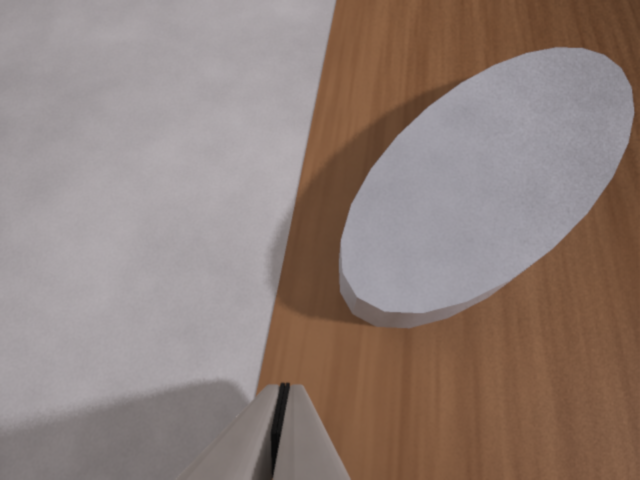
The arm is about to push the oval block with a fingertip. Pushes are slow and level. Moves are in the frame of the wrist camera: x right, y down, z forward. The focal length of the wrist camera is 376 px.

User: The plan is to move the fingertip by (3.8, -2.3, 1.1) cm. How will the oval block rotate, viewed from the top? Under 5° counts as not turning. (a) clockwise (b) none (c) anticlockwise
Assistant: b

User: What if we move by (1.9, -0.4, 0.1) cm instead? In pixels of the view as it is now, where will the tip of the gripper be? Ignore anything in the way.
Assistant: (357, 385)
